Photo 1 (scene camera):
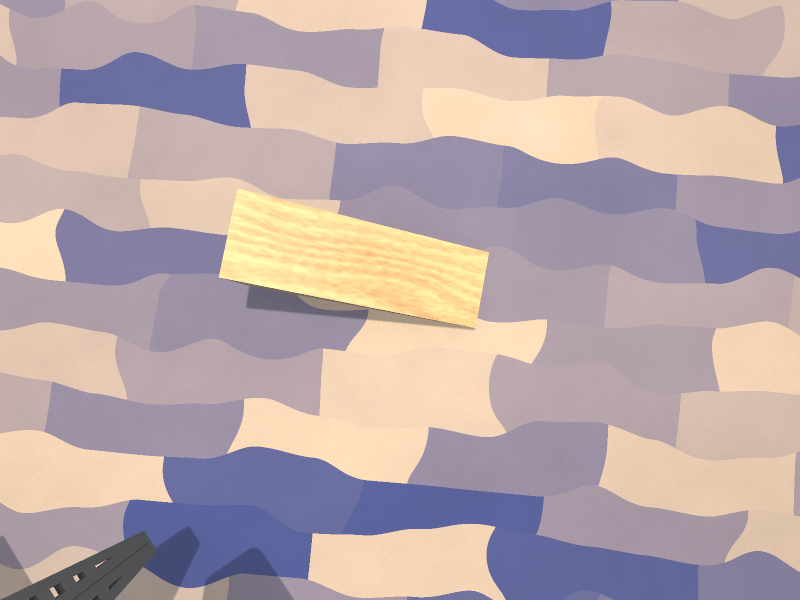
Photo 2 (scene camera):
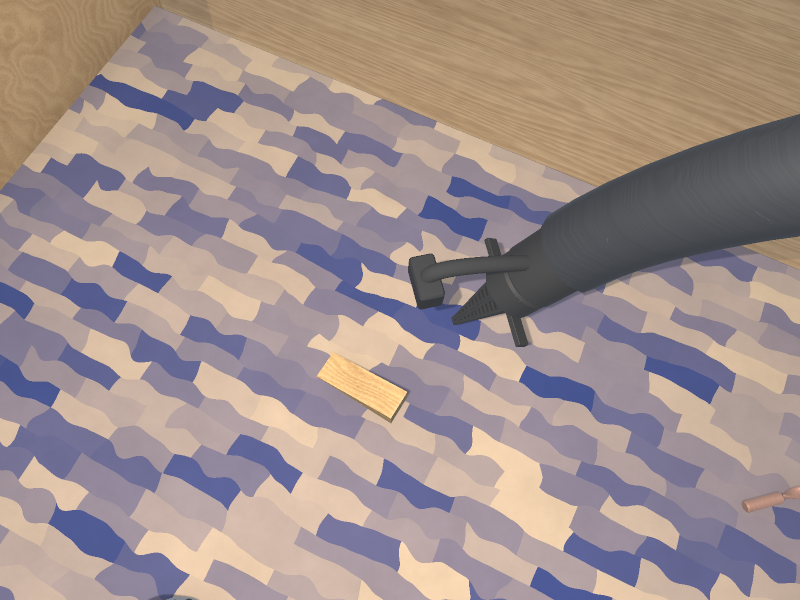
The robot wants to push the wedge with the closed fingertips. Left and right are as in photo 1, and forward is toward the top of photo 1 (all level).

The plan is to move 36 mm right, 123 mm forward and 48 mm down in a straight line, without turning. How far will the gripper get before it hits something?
About 92 mm
